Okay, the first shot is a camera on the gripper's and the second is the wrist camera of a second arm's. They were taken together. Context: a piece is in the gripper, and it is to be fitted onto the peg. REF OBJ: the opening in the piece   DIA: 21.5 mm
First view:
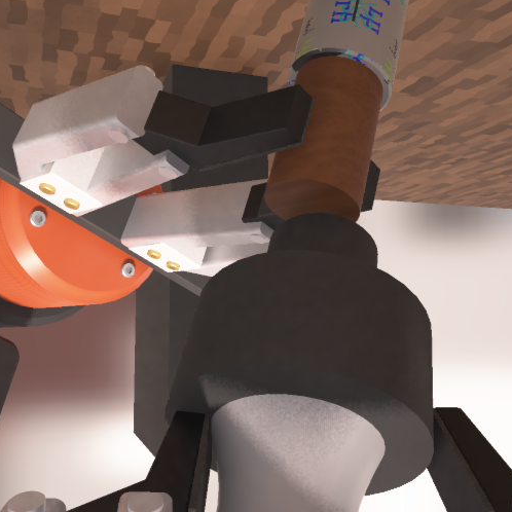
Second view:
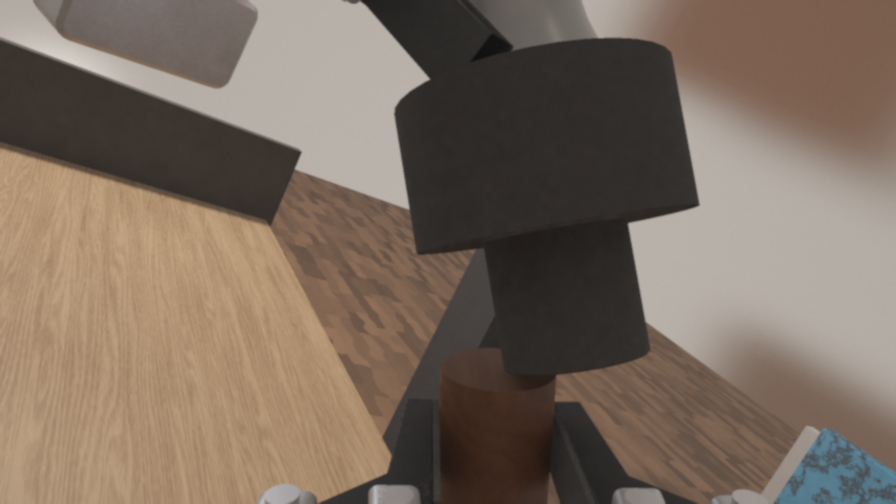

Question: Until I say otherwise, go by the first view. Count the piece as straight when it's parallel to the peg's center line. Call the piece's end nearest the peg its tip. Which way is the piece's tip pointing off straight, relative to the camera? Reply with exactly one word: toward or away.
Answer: away

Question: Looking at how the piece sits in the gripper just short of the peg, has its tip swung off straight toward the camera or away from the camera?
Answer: Its tip has swung 17.4° away from the camera.

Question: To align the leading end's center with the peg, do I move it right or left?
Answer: Left

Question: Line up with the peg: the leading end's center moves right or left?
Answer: Left

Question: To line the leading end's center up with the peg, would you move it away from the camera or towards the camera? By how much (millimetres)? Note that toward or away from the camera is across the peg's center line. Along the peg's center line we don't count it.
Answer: 13.1 mm towards

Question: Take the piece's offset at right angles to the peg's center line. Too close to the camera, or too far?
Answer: Too far.

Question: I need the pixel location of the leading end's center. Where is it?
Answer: (323, 251)

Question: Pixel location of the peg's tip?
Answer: (311, 206)

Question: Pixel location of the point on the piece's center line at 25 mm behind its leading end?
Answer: (310, 339)

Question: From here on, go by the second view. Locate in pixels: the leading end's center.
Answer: (576, 359)

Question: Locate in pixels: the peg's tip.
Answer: (498, 368)

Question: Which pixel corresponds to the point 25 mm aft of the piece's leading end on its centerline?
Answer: (551, 219)

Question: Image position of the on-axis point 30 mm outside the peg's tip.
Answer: (506, 205)

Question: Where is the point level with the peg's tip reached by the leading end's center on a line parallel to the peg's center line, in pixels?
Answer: (574, 380)

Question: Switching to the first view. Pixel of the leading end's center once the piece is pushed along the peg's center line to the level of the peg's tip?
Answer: (326, 237)

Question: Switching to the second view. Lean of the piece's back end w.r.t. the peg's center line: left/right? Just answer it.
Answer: Left

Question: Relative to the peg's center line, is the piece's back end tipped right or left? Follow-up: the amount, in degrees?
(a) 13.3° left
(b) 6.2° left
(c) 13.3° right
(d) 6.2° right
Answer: a
